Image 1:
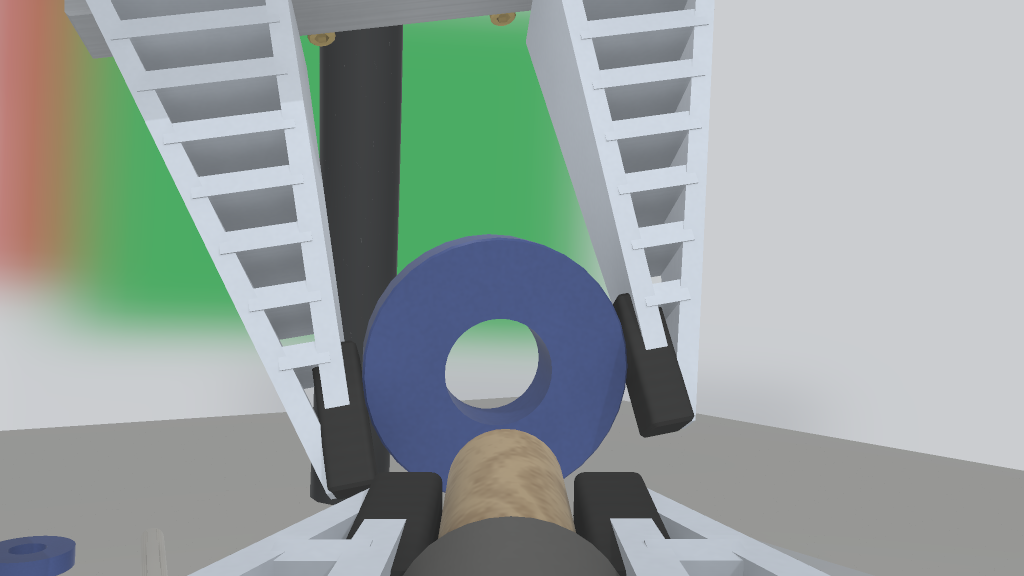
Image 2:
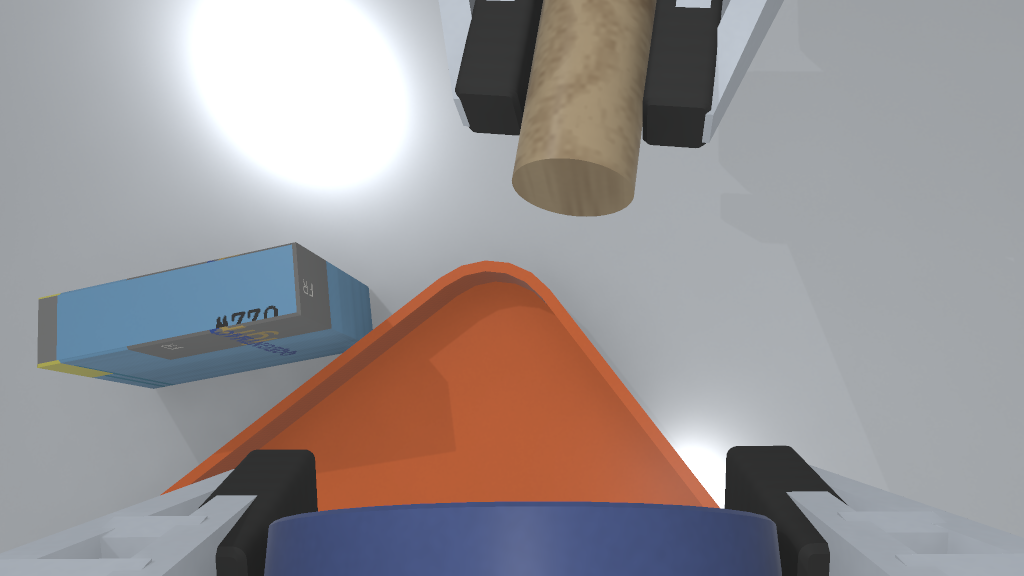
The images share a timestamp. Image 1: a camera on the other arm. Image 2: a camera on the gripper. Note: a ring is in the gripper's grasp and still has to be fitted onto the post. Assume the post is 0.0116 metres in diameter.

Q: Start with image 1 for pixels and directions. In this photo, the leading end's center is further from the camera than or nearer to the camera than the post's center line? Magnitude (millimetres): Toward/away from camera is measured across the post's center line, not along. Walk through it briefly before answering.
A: Image 1: leading end at (499, 372), post at (505, 485)
Image 2: leading end at (520, 527), post at (572, 189)
Let g be the gap along the axis, d the offset away from image 1's camera, and s the offset to the right in image 1
s ≈ -0.3 mm
In image 1 it looks 15.2 mm out along the axis: 0.36 g - 0.93 d - 0.01 s = 15.2
In image 2 it looks 26.0 mm out along the axis: 0.89 g + 0.45 d + 0.05 s = 26.0
Solving: g = 31.4 mm, d = -4.2 mm
=> 4.2 mm nearer
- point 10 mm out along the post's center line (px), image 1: (504, 452)
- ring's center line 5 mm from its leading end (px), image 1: (493, 364)
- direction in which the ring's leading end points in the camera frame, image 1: [0.18, 0.13, -0.98]
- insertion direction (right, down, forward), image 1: [0.01, 0.13, -0.99]
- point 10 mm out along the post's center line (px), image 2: (558, 287)
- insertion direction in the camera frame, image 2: [0.16, -0.93, 0.33]
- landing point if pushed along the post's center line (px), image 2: (573, 168)
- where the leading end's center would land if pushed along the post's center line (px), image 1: (500, 444)
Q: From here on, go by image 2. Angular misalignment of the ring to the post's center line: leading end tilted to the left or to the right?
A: left
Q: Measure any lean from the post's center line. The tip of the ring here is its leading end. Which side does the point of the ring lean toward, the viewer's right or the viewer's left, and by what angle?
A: The viewer's left, 9°
